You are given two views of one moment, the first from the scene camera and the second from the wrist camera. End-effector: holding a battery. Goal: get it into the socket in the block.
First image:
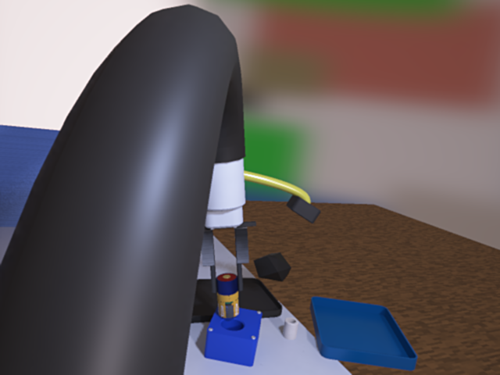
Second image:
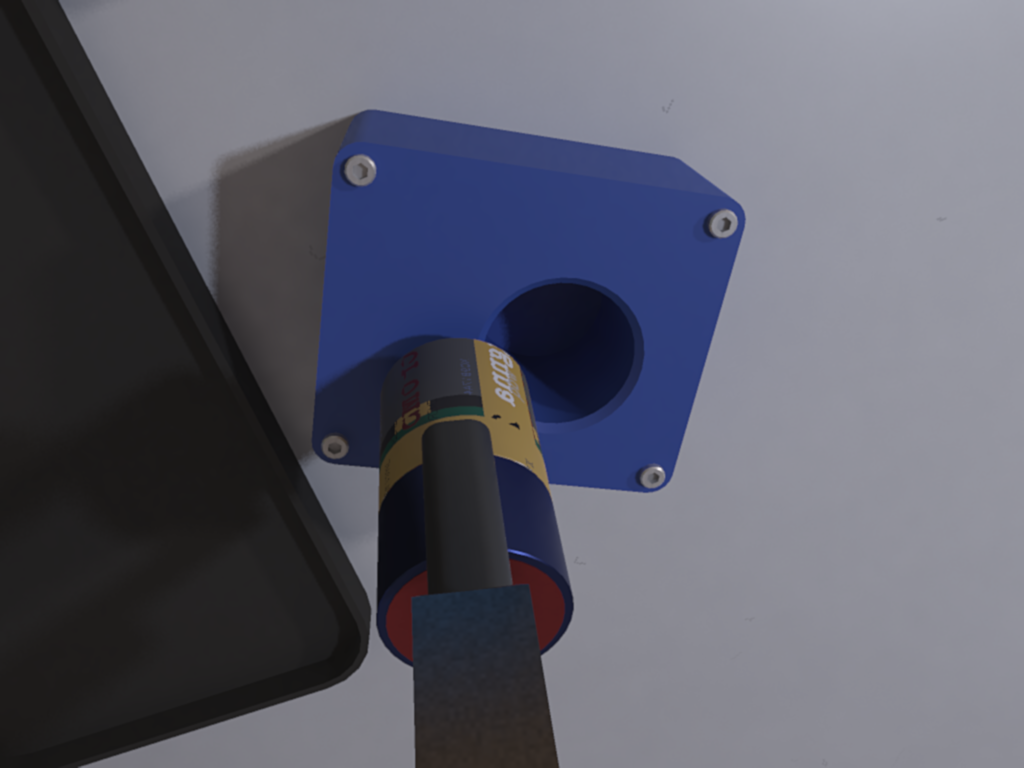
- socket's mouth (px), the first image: (232, 323)
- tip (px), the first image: (228, 312)
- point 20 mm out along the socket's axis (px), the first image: (234, 311)
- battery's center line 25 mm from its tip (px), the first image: (228, 298)
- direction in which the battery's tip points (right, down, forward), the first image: [0.05, 0.98, 0.21]
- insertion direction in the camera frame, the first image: [-0.13, 0.97, 0.19]
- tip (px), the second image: (454, 398)
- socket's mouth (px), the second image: (560, 359)
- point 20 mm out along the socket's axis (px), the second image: (574, 398)
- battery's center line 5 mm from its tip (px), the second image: (456, 412)
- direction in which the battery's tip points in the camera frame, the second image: [-0.11, -0.58, 0.80]
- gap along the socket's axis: 5 mm
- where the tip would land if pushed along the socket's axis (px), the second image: (454, 389)
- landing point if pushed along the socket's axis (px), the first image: (228, 315)
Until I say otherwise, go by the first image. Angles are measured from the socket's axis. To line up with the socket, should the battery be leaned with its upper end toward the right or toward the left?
Its upper end should be leaned toward the right.
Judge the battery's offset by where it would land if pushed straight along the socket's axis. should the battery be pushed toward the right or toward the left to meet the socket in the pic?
toward the right
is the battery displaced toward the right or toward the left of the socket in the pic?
toward the left
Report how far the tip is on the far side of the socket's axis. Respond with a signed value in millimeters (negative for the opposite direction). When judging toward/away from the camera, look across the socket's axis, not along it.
24
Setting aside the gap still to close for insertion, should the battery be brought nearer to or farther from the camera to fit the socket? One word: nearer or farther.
nearer
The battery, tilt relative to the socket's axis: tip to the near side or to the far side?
far side
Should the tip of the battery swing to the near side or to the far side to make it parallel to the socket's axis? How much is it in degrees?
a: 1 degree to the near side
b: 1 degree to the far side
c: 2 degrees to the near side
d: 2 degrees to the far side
c
